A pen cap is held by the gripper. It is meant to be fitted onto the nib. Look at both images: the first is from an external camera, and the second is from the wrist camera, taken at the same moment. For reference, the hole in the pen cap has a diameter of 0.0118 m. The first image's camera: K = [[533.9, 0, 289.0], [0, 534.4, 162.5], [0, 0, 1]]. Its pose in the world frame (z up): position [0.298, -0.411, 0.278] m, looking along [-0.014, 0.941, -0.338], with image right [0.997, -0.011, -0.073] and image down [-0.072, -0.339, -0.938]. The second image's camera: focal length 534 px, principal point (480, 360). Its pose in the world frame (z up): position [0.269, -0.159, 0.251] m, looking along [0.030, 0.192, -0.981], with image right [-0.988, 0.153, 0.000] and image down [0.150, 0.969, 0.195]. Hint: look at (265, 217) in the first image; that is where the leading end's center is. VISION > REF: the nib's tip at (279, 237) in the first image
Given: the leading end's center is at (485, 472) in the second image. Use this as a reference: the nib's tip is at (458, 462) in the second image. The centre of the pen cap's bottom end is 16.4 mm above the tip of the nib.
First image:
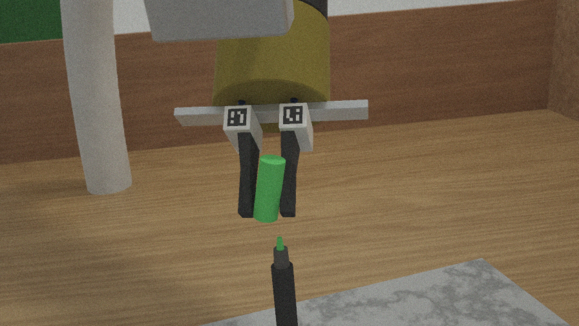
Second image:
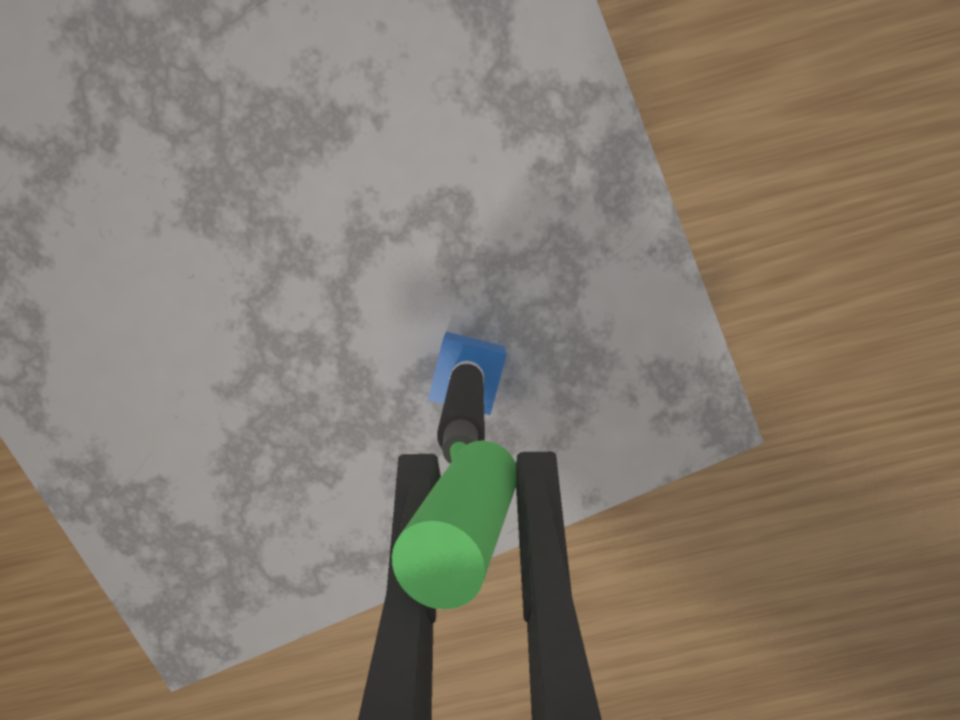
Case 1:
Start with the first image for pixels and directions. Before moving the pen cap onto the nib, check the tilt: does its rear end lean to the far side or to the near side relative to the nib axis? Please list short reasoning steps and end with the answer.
If it were straight, the pen cap would be seen about 65° from end-on
It's seen about 62° from end-on
Its rear end leans 65 - 62 = 3° to the near side, so its leading end points to the far side
Final answer: near side
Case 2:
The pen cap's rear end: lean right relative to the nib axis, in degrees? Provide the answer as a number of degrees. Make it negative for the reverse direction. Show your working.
Leading end at (265, 217)
30 mm back along its center line: (271, 173)
If it were straight, that would be at (260, 172)
The difference has a component of 10.0 px right
At about 1.66 px/mm, that's 10.0 / 1.66 = 6.0 mm
Its rear end leans asin(6.0 / 30) = 12° that way, so its leading end points left
Final answer: 12
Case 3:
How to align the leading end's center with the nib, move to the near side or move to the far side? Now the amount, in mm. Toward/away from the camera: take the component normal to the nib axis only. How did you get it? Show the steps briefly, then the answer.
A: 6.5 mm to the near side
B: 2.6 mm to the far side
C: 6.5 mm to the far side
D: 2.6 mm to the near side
The first image: leading end at (265, 217), nib at (279, 237)
The second image: leading end at (485, 472), nib at (458, 462)
Let g be the gap along the axis, d the offset away from the first image's camera, and s the offset to the right in the first image
s ≈ -7.7 mm
In the first image it looks 13.3 mm out along the axis: 0.89 g + 0.46 d + 0.01 s = 13.3
In the second image it looks 1.7 mm out along the axis: 0.38 g + 0.88 d + 0.29 s = 1.7
Solving: g = 16.4 mm, d = -2.6 mm
Final answer: B
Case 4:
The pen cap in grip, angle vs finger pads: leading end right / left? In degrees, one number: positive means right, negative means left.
-12
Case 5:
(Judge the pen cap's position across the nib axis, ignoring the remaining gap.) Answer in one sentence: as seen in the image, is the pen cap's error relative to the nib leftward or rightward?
Its error is leftward.
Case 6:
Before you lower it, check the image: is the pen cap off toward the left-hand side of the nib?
Yes
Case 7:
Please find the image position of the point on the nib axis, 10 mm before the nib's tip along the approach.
(278, 223)
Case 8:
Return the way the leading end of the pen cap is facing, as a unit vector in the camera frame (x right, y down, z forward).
[-0.13, 0.92, 0.37]
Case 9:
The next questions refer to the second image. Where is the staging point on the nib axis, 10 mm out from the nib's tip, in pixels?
(456, 477)
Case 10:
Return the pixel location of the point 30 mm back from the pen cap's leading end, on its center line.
(451, 538)
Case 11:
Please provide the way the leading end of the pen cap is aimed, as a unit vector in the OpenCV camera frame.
[0.21, -0.19, 0.96]
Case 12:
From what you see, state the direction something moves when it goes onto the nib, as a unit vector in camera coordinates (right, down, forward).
[0.00, -0.19, 0.98]
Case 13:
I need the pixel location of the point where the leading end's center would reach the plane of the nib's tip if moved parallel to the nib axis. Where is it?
(484, 447)
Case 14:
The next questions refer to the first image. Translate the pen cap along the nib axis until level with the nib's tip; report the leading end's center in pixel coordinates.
(267, 240)
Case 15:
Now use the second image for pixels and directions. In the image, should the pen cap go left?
Yes
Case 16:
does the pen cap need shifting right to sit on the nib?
no
